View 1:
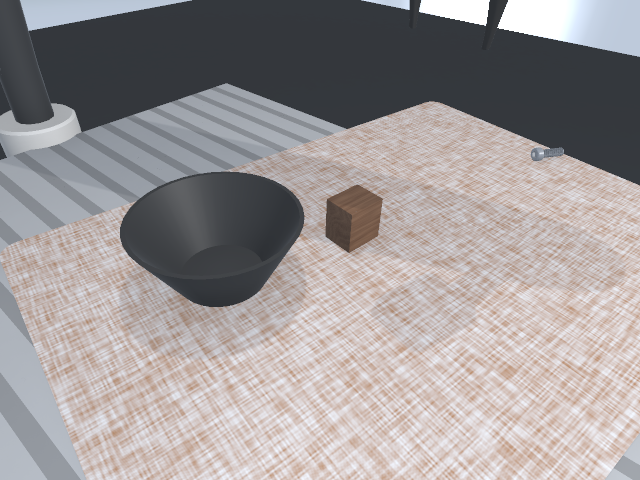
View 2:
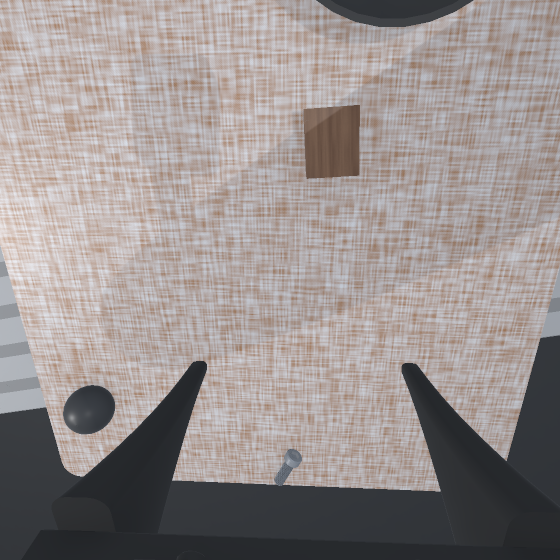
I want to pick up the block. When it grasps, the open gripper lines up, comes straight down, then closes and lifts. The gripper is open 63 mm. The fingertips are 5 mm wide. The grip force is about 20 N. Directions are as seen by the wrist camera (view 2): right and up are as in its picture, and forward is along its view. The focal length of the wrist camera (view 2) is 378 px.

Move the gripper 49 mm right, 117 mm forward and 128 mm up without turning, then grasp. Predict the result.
A finger hits the block on the way in.
